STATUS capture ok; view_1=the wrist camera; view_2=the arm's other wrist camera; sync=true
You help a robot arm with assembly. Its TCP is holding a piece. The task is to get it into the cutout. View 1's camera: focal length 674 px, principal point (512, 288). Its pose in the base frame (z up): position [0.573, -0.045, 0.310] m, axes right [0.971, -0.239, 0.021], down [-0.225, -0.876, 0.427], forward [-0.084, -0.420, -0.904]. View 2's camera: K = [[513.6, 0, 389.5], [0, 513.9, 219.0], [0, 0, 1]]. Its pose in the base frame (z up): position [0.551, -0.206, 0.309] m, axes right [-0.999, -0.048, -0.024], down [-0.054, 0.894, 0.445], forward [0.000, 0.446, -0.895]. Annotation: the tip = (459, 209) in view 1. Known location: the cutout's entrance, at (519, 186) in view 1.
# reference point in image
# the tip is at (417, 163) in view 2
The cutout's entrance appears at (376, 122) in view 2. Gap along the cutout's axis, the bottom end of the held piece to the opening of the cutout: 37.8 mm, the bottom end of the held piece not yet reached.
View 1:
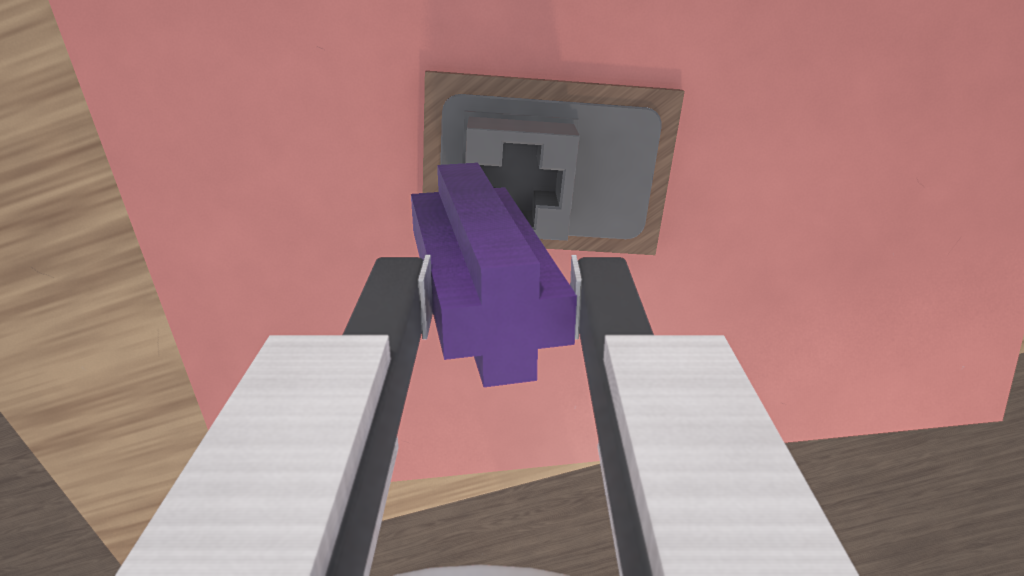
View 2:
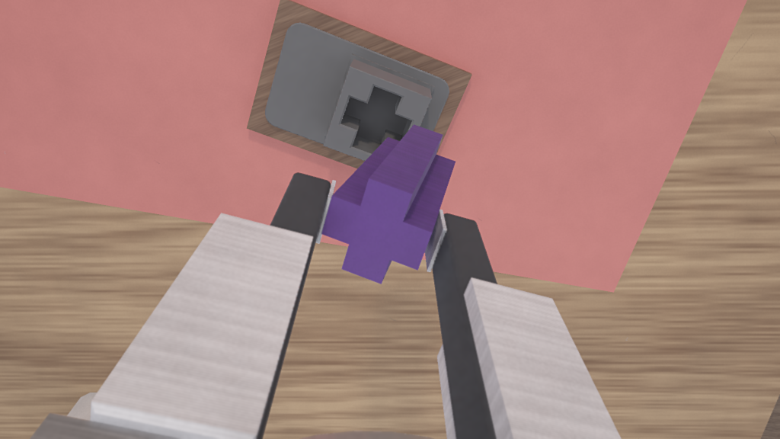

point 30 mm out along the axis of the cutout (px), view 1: (521, 209)
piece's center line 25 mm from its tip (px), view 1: (470, 234)
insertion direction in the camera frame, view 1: [-0.02, -0.43, 0.90]
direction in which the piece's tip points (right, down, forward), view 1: [-0.22, -0.44, 0.87]
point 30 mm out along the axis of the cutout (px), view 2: (373, 139)
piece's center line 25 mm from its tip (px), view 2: (408, 177)
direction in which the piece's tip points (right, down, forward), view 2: [0.20, -0.36, 0.91]
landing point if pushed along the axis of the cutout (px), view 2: (415, 139)
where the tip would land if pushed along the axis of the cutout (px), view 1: (463, 180)

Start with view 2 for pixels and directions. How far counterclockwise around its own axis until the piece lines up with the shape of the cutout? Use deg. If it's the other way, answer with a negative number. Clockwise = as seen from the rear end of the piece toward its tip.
-4.3

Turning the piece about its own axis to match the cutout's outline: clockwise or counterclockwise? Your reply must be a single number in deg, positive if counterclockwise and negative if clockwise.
-4.3

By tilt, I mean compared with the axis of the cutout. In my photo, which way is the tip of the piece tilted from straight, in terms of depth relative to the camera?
Away from the camera

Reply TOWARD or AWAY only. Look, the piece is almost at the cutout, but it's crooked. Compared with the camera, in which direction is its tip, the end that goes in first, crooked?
AWAY

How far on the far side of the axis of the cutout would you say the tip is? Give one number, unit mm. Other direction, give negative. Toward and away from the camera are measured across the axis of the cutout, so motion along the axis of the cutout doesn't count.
8.4

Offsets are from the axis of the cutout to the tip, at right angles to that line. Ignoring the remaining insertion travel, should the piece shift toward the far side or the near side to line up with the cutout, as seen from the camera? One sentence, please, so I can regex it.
It should shift toward the near side.

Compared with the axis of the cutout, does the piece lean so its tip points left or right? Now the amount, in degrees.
10.5 deg right

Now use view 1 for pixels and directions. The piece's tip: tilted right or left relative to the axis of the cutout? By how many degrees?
11.3 deg left

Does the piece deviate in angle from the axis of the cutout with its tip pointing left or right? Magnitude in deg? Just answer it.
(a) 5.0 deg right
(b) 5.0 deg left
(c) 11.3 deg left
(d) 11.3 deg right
c

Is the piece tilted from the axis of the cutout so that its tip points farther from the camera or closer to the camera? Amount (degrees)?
1.2 deg closer

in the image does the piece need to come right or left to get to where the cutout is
right

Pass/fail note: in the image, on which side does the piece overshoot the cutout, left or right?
Left
